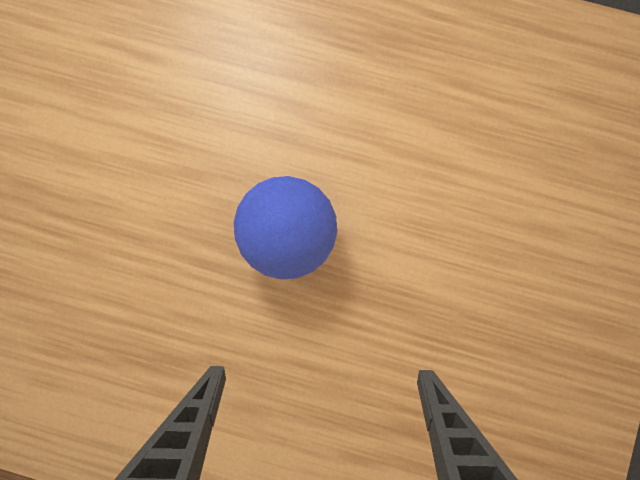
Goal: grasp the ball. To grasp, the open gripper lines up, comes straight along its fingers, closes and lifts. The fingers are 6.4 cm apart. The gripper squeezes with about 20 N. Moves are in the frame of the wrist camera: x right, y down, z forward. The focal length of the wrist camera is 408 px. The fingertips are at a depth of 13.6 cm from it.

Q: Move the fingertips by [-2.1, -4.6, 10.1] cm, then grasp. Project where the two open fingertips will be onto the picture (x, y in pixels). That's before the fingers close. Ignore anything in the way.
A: [230, 236] and [340, 237]

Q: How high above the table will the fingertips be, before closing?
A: 3.6 cm

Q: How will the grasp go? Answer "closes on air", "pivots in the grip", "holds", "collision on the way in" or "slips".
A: holds
